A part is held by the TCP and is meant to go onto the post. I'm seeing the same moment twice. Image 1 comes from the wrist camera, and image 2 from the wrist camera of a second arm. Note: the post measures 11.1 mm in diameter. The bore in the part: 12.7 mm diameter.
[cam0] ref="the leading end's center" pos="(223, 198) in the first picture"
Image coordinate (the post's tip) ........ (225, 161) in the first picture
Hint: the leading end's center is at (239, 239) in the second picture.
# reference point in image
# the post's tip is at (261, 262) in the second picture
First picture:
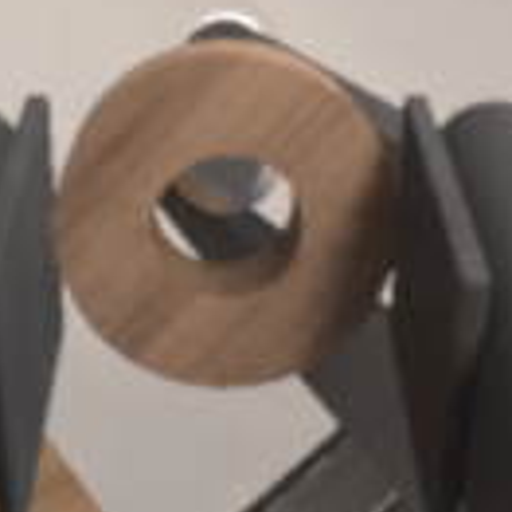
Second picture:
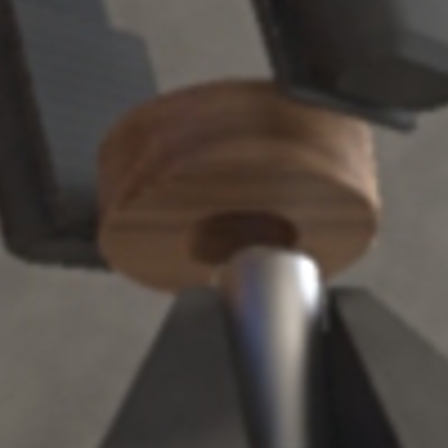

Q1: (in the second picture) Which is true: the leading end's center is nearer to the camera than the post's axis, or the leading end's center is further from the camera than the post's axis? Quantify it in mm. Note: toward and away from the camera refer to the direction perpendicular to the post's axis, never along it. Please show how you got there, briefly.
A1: The second picture: leading end at (239, 239), post at (261, 262)
The first picture: leading end at (223, 198), post at (225, 161)
Let g be the gap along the axis, d the offset away from the second picture's camera, and s the offset to the right in the second picture
s ≈ -2.0 mm
In the second picture it looks 2.6 mm out along the axis: 0.88 g - 0.48 d = 2.6
In the first picture it looks 3.3 mm out along the axis: 0.22 g - 0.78 d - 0.58 s = 3.3
Solving: g = 1.7 mm, d = -2.3 mm
Answer: Nearer, 2.3 mm
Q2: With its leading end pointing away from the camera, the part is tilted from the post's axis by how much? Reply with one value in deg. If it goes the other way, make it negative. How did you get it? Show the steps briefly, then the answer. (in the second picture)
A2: Leading end at (239, 239)
10 mm back along its center line: (233, 158)
If it were straight, that would be at (230, 159)
The difference has a component of 1.2 px nearer to the camera
At about 5.03 px/mm, that's 1.2 / 5.03 = 0.2 mm
Its rear end leans asin(0.2 / 10) = 1° that way, so its leading end points further from the camera
Answer: +1
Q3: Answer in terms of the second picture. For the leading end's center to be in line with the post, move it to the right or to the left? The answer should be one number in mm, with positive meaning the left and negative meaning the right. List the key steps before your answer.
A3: Leading end at (239, 239), post at (261, 262)
Gap along the axis ≈ 1.7 mm
Pushed straight on, it lands at (241, 254)
Its miss has a component of 18.8 px to the left
Scale that way ≈ 9.53 px/mm
Offset = 18.8 / 9.53 = 2.0 mm
Answer: -2.0
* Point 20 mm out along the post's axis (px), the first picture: (225, 219)
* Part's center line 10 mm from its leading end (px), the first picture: (227, 227)
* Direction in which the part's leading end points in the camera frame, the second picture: [0.04, 0.90, -0.43]
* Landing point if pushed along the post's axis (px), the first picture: (223, 193)
